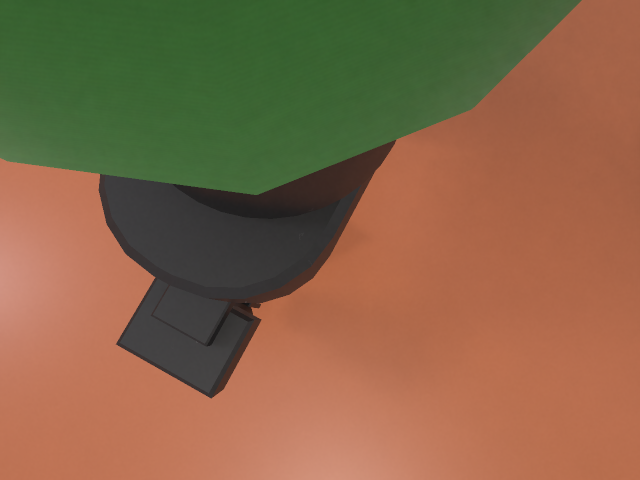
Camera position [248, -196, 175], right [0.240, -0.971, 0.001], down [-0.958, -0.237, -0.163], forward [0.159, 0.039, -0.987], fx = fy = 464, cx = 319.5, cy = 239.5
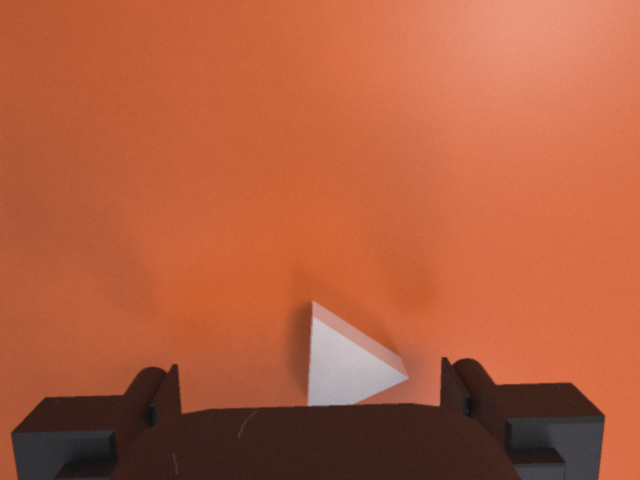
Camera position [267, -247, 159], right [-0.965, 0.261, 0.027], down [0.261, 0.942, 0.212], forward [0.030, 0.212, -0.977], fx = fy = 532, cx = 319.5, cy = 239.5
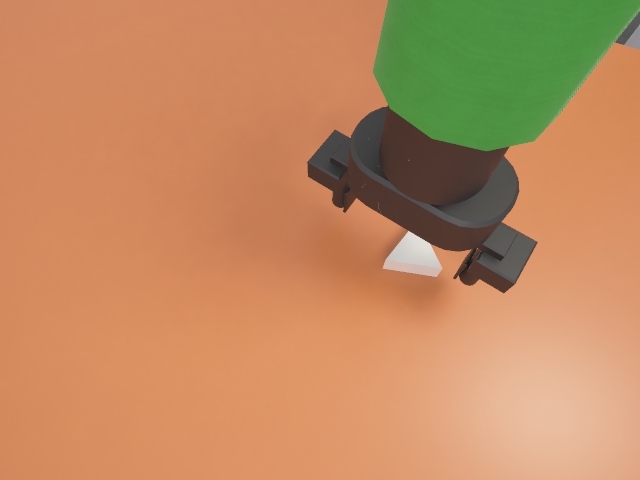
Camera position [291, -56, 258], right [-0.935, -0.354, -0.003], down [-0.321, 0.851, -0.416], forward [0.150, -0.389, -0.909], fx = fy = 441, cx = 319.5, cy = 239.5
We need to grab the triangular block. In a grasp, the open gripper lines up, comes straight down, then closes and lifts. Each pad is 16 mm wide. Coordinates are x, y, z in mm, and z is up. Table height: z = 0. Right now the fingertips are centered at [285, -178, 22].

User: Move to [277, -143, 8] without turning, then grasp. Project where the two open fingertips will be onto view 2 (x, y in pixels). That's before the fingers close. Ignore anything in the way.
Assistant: [248, 456] and [476, 449]

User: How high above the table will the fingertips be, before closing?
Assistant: 8 mm

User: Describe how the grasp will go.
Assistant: The fingers miss it, and close on air.

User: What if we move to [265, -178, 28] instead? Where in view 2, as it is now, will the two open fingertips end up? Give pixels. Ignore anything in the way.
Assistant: [245, 381] and [515, 373]
